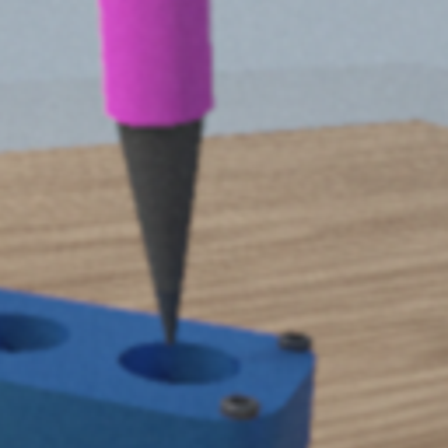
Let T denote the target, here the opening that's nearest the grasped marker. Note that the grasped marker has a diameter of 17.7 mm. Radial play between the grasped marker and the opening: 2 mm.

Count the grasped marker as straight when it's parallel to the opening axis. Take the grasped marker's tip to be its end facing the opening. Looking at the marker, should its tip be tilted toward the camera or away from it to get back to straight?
toward
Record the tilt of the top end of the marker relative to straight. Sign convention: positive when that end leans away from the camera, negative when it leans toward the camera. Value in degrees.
-8°
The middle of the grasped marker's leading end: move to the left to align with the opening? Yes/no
no
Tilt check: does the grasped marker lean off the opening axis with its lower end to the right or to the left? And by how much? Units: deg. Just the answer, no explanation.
5° right
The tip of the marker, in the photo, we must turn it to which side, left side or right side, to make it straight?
left
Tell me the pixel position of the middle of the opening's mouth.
(179, 362)
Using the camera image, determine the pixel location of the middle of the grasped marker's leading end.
(170, 342)
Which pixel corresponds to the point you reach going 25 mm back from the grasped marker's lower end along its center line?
(164, 206)
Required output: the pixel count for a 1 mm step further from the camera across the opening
2.0
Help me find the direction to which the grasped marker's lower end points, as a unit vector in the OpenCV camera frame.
[0.06, 0.95, 0.32]
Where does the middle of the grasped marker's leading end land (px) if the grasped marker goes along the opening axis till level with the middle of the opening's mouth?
(169, 369)
